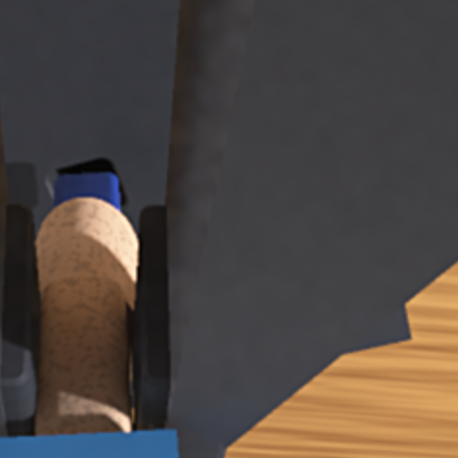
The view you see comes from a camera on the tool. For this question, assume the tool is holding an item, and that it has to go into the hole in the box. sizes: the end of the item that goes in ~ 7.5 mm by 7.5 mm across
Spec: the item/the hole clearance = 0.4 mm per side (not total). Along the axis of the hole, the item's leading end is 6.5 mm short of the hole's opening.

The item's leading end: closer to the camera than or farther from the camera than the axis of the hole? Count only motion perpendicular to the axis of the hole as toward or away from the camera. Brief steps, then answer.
Leading end at (87, 198), hole at (87, 191)
Gap along the axis ≈ 6.5 mm
Pushed straight in, it lands at (87, 165)
Its miss has a component of 25.8 px closer to the camera
Scale that way ≈ 6.51 px/mm
Offset = 25.8 / 6.51 = 4.0 mm
=> closer

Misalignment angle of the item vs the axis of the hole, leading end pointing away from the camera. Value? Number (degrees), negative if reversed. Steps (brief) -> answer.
If it were straight, the item would be seen about 38° from end-on
It's seen about 36° from end-on
Its tail end leans 38 - 36 = 2° closer to the camera, so its leading end points farther from the camera
=> 2

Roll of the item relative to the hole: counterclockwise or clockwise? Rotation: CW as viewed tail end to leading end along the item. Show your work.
Across its leading end, its midline runs from (56, 200) to (119, 197)
Matched to the hole, that would run from (57, 206) to (117, 190)
So it's rolled about 14° clockwise
=> clockwise

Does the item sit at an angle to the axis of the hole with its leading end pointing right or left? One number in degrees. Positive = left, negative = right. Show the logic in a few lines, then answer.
Leading end at (87, 198)
30 mm back along its center line: (87, 375)
If it were straight, that would be at (85, 382)
The difference has a component of 1.9 px right
At about 9.77 px/mm, that's 1.9 / 9.77 = 0.2 mm
Its tail end leans asin(0.2 / 30) = 0° that way
=> 0

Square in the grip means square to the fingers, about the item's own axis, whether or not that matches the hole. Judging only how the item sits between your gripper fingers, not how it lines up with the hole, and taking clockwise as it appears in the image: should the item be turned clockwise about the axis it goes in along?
Yes

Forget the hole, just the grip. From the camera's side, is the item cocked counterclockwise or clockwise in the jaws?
counterclockwise

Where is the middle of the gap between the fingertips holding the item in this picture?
(87, 408)

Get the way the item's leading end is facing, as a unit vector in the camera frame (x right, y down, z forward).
[-0.01, -0.71, 0.70]

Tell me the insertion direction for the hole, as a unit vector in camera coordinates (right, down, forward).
[0.00, -0.73, 0.68]

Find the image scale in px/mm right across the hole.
8.0

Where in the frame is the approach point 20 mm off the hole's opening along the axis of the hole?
(86, 301)

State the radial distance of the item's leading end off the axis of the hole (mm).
4.0 mm

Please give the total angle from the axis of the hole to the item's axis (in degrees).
2 degrees
